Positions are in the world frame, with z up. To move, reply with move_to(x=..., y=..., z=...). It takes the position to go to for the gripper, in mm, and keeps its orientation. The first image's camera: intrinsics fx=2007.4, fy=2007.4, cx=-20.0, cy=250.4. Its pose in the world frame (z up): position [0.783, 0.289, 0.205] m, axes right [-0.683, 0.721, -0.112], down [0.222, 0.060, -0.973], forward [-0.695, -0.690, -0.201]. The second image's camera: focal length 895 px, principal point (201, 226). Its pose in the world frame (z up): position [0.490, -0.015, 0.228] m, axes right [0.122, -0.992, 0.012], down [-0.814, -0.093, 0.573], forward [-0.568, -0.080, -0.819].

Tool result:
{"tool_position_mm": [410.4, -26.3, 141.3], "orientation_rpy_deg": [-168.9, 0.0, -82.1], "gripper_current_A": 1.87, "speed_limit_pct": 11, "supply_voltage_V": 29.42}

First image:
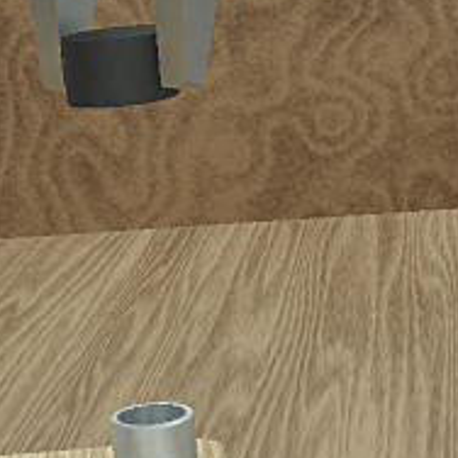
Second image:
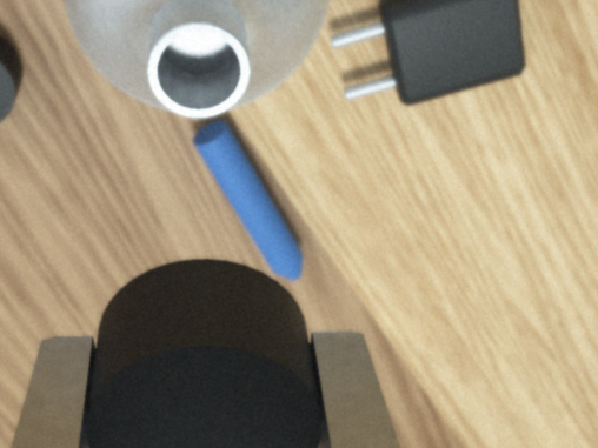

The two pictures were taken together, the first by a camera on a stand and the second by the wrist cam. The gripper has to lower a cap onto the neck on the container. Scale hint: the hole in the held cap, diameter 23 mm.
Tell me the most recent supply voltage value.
29.42 V

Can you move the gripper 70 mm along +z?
move_to(x=410.4, y=-26.3, z=211.3)

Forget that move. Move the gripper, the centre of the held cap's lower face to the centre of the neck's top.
move_to(x=411.4, y=-26.5, z=60.9)
